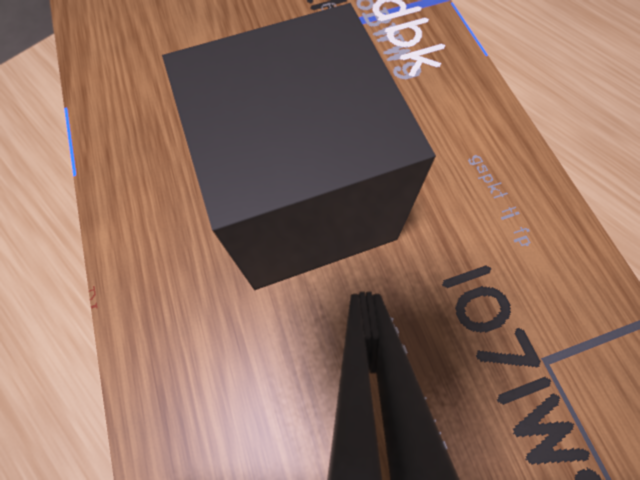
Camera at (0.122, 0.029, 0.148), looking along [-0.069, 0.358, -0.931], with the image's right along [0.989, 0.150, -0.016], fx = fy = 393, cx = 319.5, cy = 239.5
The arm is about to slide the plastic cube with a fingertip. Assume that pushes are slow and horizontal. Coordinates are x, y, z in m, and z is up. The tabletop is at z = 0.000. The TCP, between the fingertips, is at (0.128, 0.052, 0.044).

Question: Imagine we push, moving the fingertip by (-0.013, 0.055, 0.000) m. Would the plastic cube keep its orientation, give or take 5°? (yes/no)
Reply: no

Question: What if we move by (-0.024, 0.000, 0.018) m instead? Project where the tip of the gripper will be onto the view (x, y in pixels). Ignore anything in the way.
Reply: (264, 277)

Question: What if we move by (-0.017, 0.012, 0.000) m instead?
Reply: (308, 257)

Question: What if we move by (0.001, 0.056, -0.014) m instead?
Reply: (381, 159)

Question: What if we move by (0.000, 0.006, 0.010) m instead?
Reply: (370, 277)
